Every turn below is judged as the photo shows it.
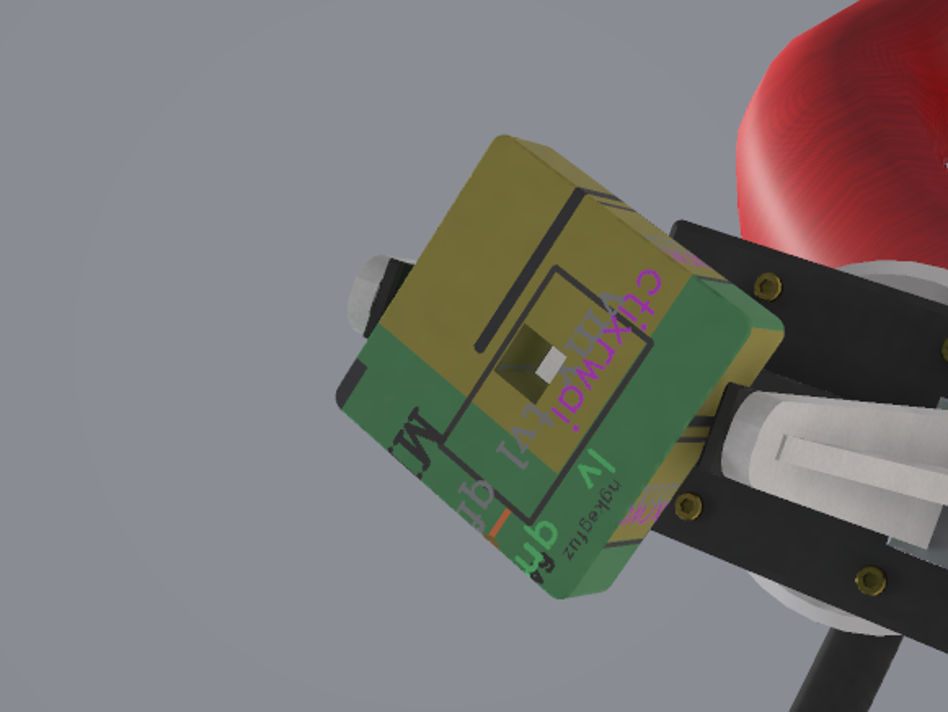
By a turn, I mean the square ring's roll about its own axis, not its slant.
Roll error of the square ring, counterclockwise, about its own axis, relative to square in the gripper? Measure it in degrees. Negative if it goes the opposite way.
-17

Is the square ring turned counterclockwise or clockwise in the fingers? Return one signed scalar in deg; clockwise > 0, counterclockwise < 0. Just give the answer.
17
